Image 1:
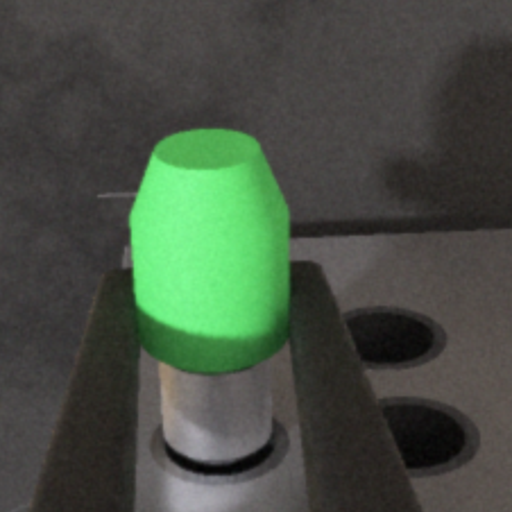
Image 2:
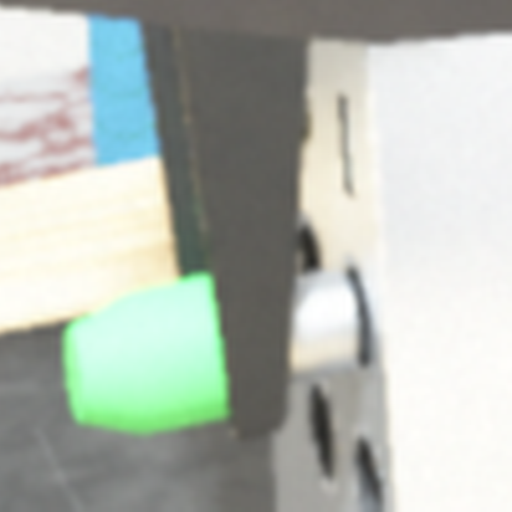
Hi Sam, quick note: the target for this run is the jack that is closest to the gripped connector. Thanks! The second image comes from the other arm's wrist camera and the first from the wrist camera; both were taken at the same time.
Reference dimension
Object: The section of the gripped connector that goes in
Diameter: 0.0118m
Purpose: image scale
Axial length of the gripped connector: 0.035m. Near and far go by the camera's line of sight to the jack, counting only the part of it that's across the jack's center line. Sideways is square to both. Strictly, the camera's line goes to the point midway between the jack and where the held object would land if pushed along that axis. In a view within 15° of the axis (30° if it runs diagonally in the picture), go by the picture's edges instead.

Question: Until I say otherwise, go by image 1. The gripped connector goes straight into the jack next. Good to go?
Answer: Yes. It's lined up and straight, so push it straight in.
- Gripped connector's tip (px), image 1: (218, 441)
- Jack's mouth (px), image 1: (219, 442)
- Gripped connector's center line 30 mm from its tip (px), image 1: (208, 191)
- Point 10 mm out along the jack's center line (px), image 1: (216, 365)
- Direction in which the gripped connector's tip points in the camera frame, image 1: [0.05, 0.88, 0.47]
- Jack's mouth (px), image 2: (357, 316)
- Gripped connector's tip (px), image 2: (356, 317)
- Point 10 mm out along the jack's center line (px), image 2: (278, 332)
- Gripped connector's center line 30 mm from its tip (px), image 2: (113, 366)
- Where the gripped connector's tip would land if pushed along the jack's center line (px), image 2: (357, 316)
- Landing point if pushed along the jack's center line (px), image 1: (218, 443)
